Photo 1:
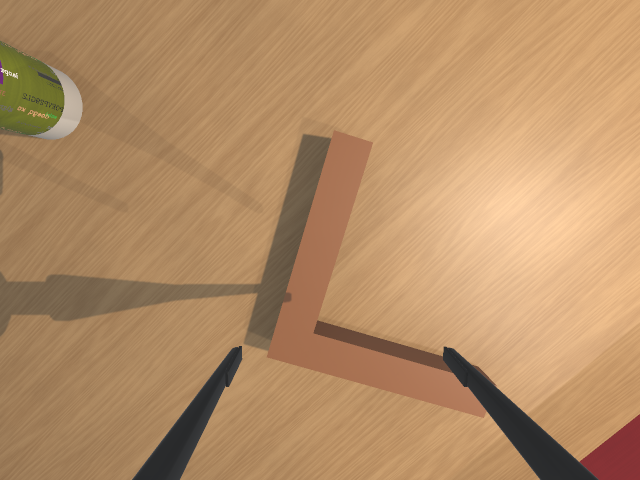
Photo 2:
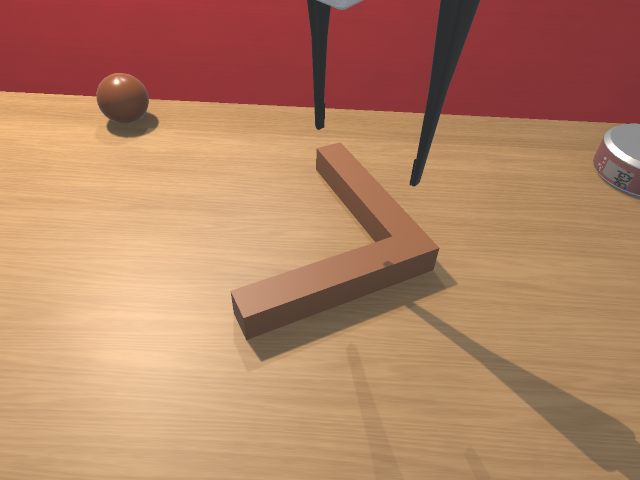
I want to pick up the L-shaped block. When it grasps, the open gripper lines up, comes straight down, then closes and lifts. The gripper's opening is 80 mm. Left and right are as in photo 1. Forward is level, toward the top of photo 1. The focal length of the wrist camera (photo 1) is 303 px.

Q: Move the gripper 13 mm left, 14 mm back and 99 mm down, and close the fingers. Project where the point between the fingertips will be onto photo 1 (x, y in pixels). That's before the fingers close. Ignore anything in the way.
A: (314, 303)

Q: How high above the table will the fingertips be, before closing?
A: 7 mm

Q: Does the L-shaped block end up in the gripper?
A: Yes.
